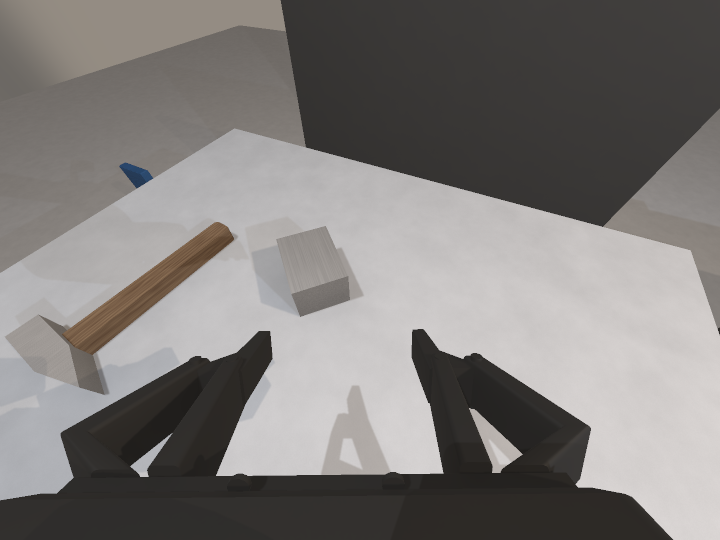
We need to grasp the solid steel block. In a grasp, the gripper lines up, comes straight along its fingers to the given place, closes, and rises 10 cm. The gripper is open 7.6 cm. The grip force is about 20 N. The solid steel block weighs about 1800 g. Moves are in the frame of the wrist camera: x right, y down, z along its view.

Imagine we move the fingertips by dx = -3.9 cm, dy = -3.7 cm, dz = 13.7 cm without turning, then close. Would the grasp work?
No.

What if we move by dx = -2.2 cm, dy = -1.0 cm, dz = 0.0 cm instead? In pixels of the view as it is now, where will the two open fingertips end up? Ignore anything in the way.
[230, 327] and [370, 325]

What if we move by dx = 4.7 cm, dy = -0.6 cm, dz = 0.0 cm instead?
[357, 334] and [497, 333]
